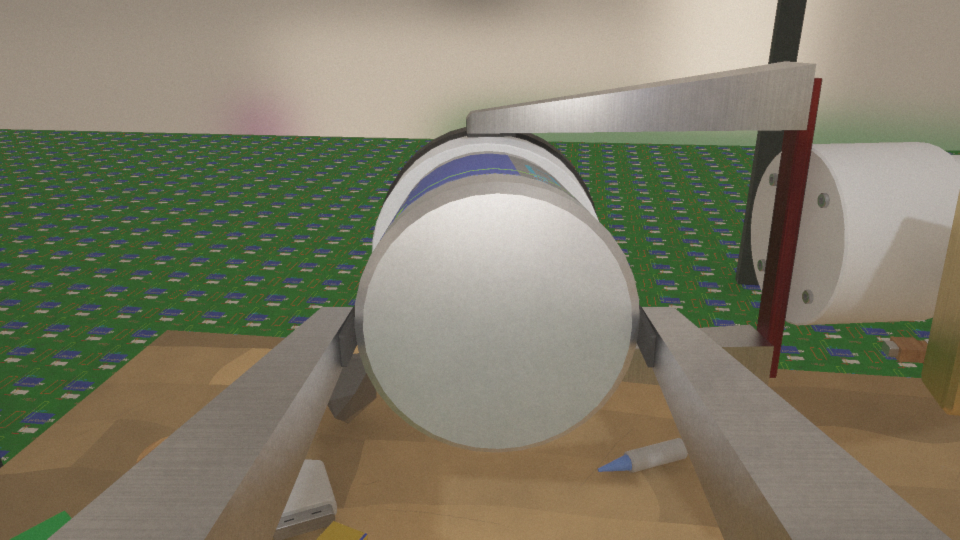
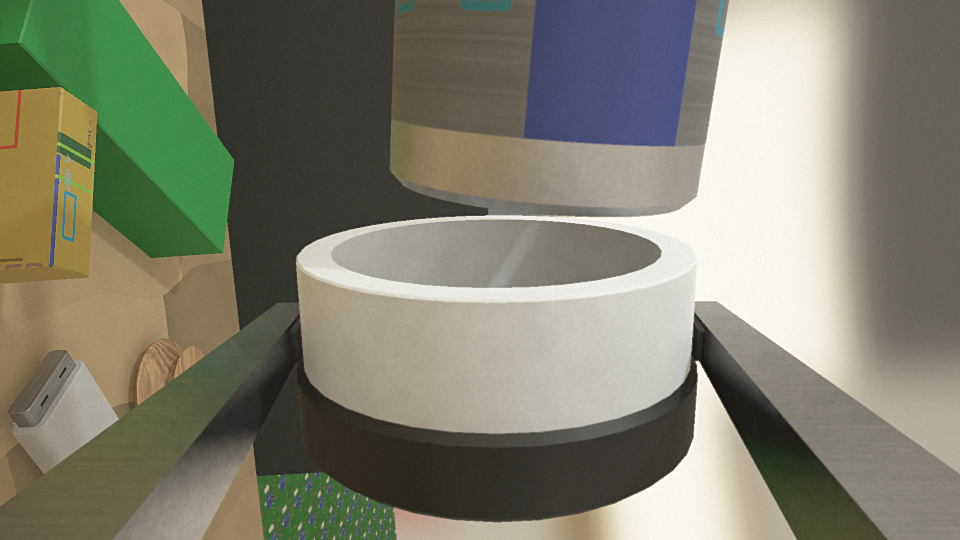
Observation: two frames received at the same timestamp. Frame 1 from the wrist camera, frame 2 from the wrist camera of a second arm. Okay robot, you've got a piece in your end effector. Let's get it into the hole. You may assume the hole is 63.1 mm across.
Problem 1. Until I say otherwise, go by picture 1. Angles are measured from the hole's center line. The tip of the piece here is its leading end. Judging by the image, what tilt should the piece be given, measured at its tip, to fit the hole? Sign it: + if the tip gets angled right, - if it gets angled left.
2°

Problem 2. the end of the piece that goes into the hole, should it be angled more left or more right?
right

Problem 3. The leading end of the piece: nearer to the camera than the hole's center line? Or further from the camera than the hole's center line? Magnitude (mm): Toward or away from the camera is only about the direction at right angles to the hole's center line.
8.6 mm nearer

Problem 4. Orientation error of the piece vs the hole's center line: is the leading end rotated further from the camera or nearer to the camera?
Further

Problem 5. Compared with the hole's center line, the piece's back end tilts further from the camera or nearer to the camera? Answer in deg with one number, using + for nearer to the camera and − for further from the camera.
5
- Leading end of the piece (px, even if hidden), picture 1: (488, 245)
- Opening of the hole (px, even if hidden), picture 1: (487, 260)
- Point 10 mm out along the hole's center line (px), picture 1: (487, 270)
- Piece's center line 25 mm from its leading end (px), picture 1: (490, 265)
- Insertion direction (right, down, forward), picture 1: [0.02, -0.33, 0.94]
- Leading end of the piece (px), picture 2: (540, 188)
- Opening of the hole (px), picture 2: (495, 245)
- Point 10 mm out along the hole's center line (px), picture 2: (495, 194)
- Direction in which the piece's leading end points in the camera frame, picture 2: [-0.07, 0.96, 0.28]
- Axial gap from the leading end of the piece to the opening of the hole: 11.3 mm
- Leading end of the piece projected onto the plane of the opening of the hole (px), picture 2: (539, 245)
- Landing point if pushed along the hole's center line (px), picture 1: (488, 234)

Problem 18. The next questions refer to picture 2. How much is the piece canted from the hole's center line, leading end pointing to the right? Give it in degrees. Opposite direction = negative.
-5
